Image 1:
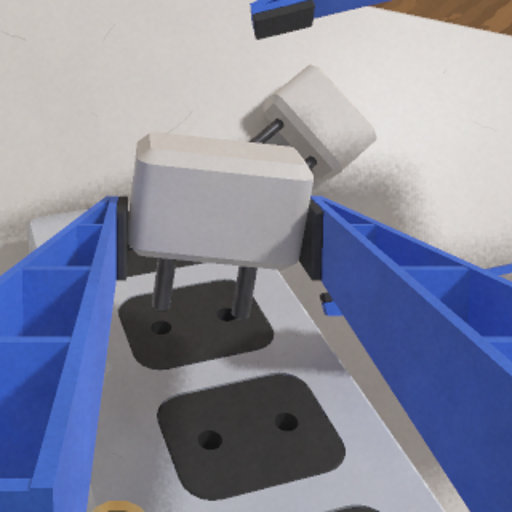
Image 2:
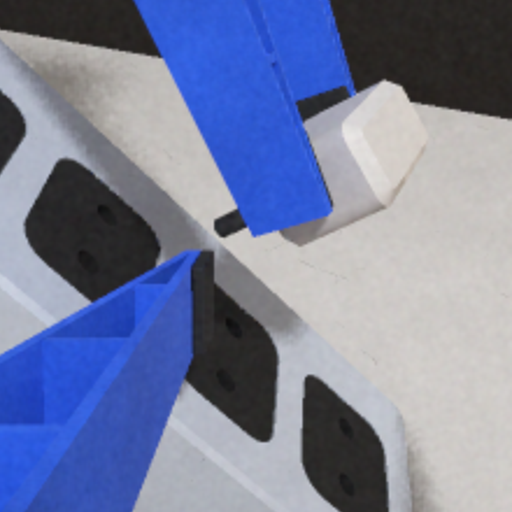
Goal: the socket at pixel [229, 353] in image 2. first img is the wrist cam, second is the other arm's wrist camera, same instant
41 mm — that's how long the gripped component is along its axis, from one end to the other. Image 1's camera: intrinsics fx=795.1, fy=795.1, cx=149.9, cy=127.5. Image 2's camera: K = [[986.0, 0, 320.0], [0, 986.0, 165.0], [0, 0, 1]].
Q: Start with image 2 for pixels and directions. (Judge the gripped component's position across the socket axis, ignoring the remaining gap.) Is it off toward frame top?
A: Yes
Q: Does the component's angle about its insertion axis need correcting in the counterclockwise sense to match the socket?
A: Yes.
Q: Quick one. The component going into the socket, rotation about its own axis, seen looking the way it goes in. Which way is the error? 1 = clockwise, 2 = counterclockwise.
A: 1
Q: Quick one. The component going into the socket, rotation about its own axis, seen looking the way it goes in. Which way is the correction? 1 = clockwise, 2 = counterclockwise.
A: 2
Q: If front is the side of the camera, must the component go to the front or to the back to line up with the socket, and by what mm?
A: To the back, 3.2 mm.
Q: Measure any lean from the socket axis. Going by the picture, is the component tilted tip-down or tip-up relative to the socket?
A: tip-up
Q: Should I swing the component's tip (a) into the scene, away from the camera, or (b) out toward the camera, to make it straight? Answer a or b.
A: b
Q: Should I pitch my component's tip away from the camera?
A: No.
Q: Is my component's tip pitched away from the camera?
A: Yes.
